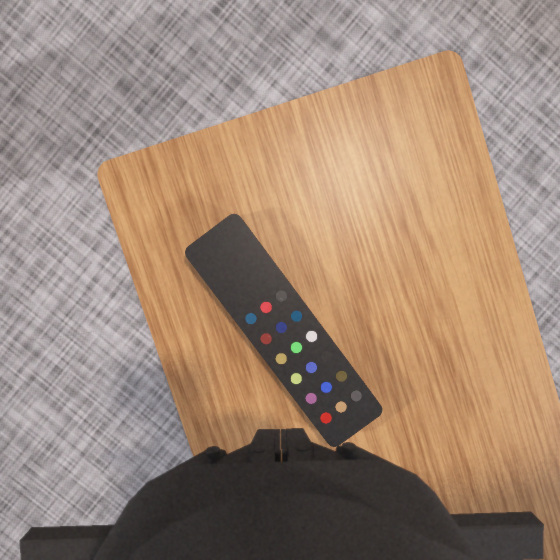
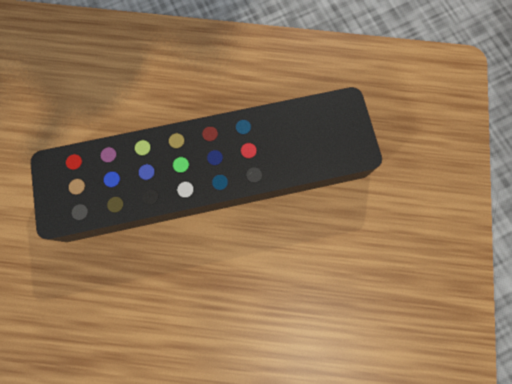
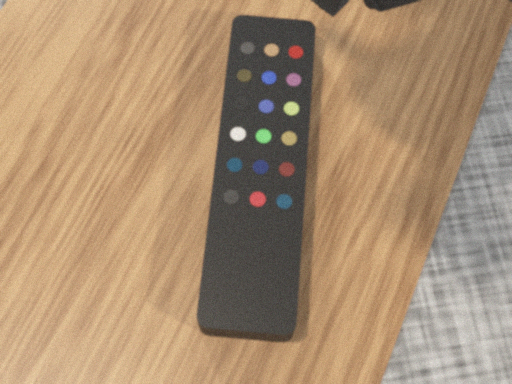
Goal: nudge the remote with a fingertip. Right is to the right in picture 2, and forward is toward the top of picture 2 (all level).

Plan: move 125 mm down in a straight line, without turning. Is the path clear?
No
